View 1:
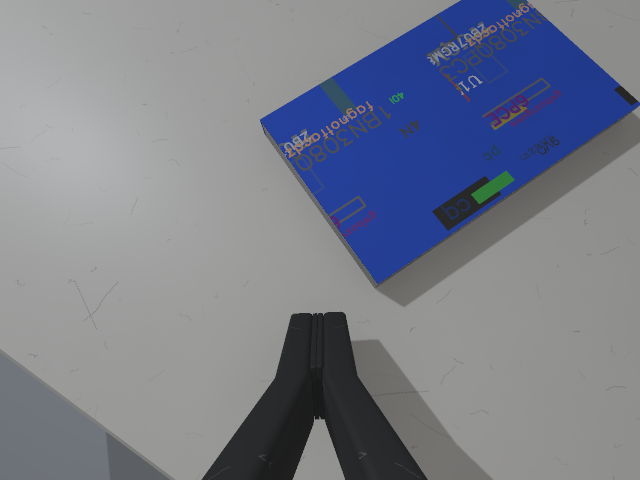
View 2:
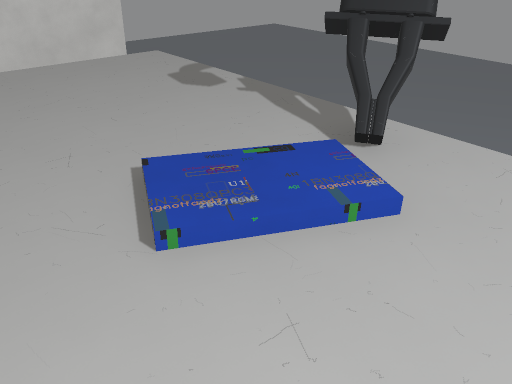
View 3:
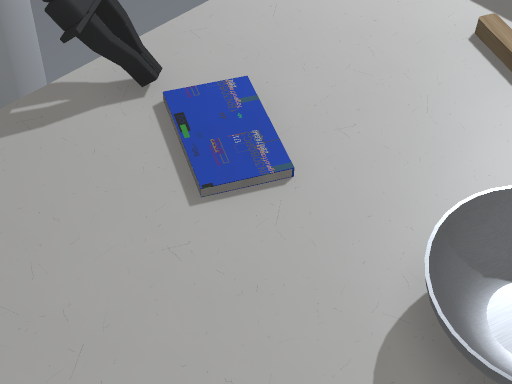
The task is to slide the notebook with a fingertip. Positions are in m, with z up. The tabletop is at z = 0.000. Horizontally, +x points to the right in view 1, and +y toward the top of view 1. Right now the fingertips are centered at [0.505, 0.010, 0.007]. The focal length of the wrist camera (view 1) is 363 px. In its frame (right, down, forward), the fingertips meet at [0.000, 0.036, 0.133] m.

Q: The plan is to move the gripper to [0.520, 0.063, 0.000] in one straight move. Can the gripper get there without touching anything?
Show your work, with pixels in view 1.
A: Path of the gripper's tip: [319, 337] to [355, 207]
Height above the table: 0.007 m to 0.000 m
After 0.004 m, a finger hits the table at [333, 348].
Answer: No.

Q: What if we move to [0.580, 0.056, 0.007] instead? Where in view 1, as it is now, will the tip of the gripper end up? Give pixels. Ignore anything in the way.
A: [510, 214]

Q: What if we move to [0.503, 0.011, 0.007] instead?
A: [314, 335]

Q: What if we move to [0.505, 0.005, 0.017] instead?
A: [318, 352]
